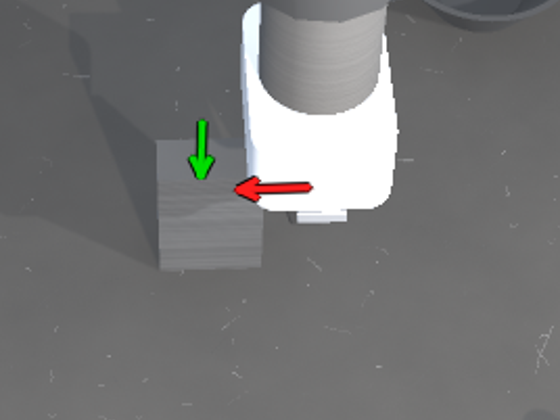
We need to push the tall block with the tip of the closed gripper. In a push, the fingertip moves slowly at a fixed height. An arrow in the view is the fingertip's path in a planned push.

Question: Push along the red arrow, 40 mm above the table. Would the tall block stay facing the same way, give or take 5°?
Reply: Yes.
